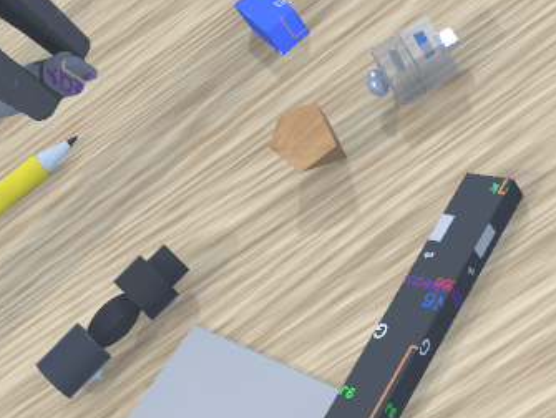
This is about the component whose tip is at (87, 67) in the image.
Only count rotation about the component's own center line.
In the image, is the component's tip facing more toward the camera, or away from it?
Toward
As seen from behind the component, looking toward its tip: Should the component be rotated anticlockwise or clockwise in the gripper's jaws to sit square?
Anticlockwise
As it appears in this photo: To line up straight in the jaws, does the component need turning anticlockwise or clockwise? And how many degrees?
17° clockwise
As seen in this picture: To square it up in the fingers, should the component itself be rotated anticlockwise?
No
